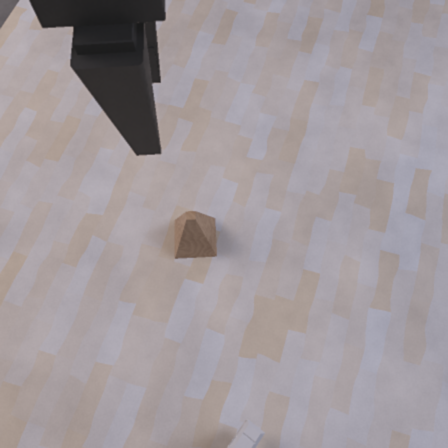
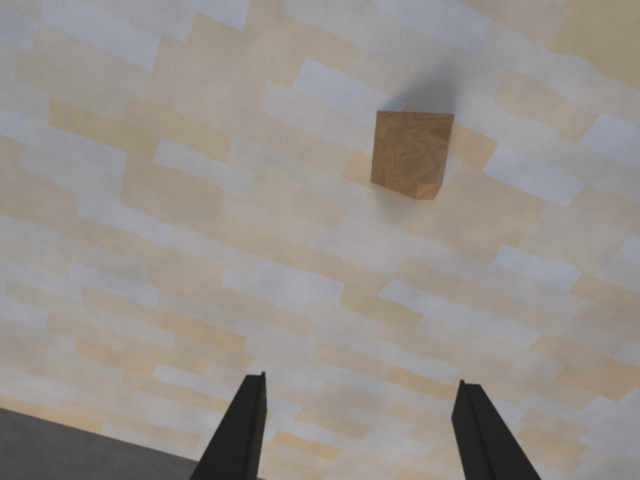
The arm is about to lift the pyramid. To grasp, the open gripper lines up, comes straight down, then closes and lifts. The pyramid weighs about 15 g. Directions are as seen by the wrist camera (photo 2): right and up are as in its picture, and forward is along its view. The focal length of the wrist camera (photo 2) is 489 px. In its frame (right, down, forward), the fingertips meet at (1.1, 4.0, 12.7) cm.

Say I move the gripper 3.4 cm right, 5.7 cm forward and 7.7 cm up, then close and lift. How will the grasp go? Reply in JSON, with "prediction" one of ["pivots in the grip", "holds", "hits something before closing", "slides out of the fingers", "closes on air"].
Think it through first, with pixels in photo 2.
Open fingertips: (373, 138) and (504, 143)
Their height above the table: 4.5 cm
Way in: clear.
Between the pads: nothing. They close 0.9 cm to the side of it.
Answer: {"prediction": "closes on air"}

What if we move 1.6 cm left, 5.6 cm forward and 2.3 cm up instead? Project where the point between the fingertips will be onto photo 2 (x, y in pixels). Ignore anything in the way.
(305, 286)

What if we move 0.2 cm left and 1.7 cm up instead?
(354, 330)
